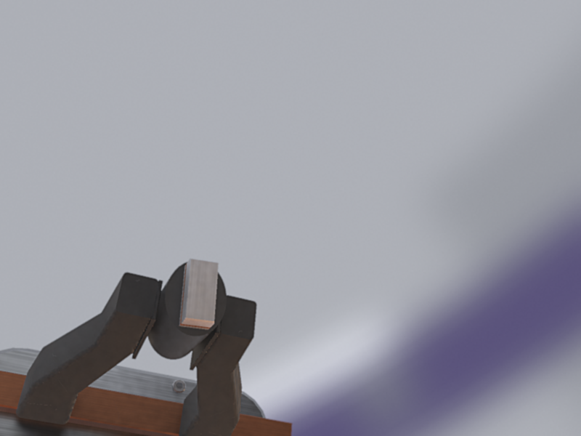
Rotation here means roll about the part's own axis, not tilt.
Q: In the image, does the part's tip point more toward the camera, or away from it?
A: toward

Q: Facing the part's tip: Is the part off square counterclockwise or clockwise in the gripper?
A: counterclockwise
